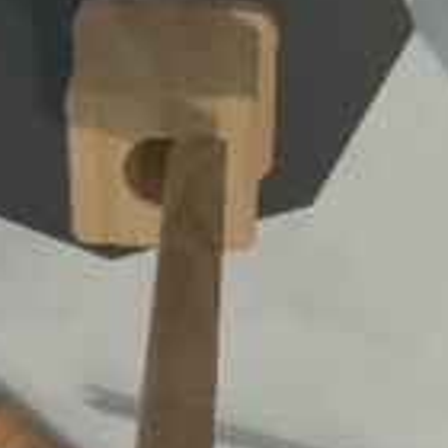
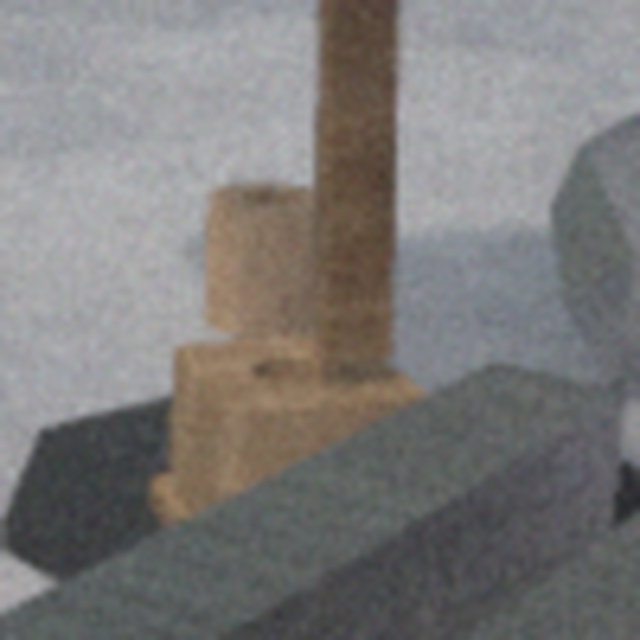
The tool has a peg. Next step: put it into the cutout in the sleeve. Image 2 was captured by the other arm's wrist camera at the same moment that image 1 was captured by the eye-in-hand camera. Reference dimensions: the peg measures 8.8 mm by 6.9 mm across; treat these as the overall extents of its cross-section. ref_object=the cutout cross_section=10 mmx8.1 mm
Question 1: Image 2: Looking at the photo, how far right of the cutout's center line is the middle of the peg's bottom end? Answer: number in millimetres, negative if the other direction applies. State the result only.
+6
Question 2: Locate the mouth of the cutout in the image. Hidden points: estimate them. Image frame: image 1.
(162, 173)
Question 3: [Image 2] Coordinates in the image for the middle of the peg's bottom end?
(352, 353)
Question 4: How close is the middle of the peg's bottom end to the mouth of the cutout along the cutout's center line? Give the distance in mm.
3 mm
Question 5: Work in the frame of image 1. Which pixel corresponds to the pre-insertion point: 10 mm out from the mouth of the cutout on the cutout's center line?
(153, 228)
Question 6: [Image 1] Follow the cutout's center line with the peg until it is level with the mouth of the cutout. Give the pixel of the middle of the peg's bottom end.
(207, 147)
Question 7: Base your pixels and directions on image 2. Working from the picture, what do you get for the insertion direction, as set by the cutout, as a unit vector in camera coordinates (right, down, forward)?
[-0.01, 0.92, 0.39]
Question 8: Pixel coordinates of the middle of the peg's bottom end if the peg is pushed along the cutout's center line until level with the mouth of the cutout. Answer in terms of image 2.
(351, 382)
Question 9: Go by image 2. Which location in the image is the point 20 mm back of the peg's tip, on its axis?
(355, 178)
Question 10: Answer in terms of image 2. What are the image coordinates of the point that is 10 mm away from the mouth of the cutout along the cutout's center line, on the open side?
(302, 283)
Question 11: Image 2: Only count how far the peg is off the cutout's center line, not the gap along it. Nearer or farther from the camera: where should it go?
farther
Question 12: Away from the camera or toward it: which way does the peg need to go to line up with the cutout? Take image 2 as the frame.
away
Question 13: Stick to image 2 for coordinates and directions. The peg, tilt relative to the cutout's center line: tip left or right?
Right
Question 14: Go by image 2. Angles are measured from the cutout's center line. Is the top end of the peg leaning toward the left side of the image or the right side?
Left side
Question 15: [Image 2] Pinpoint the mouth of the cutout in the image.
(297, 368)
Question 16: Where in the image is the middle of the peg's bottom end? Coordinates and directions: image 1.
(205, 164)
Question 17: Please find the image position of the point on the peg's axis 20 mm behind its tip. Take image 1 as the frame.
(196, 294)
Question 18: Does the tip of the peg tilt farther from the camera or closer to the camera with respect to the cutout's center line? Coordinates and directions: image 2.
Farther
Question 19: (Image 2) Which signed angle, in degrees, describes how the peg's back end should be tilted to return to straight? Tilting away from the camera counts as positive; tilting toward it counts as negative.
+2°
